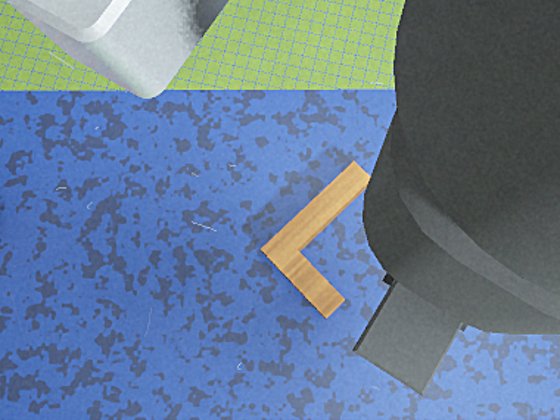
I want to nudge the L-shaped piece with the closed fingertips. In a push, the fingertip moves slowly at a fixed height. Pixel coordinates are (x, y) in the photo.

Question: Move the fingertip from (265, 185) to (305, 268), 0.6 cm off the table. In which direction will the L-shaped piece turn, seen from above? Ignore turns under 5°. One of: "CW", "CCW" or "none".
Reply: CCW
